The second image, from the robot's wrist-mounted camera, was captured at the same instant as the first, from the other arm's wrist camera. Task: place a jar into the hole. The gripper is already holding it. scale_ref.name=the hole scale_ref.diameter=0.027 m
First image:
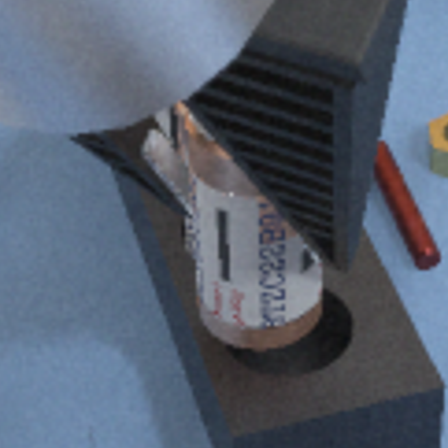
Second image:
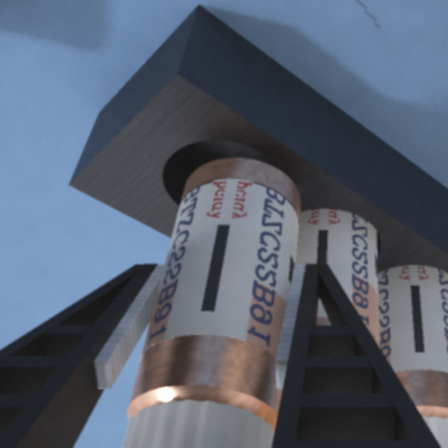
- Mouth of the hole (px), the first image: (286, 327)
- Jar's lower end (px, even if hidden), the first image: (260, 310)
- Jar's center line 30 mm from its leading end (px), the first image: (257, 201)
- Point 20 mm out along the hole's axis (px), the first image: (285, 256)
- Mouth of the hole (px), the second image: (223, 184)
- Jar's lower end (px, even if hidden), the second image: (244, 192)
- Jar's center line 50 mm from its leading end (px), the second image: (205, 416)
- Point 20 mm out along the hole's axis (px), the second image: (210, 256)
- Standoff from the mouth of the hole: 0.004 m
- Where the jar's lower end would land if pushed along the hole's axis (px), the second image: (246, 179)
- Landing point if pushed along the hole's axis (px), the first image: (261, 323)

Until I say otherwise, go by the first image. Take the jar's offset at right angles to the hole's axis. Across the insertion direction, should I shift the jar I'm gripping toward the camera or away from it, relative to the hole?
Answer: I should shift it toward the camera.

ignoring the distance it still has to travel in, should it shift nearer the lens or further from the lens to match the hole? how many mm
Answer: nearer the lens, 1 mm

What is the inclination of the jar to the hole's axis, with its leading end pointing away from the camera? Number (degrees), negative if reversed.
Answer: 0

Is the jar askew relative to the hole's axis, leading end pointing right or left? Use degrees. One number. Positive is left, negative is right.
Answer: 0

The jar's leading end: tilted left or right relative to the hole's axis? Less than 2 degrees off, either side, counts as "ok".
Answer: ok
